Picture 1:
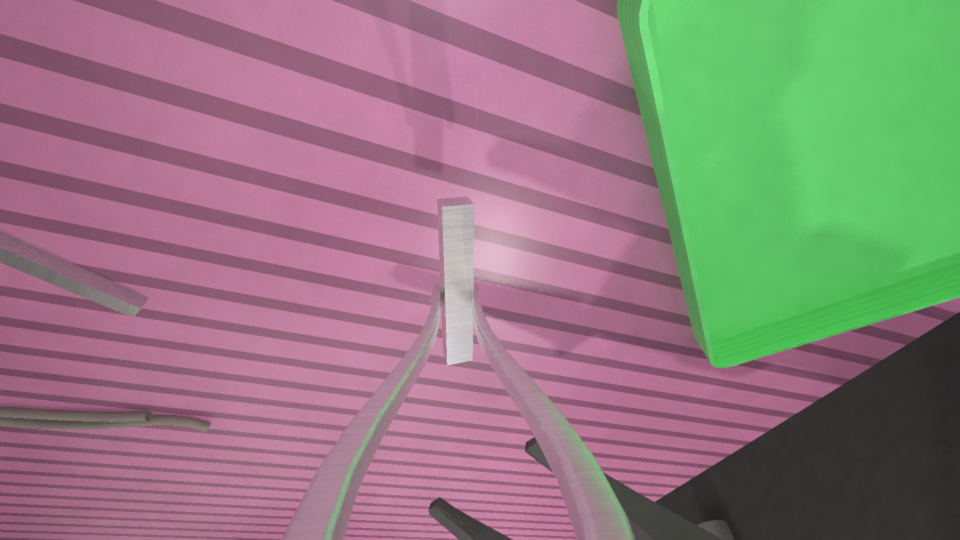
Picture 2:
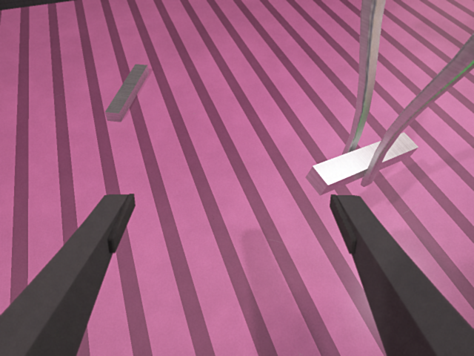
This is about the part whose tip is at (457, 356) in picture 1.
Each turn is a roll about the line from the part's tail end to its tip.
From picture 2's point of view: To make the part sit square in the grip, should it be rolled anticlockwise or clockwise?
Anticlockwise
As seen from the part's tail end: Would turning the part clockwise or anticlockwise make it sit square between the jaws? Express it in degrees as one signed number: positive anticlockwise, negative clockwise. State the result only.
-14
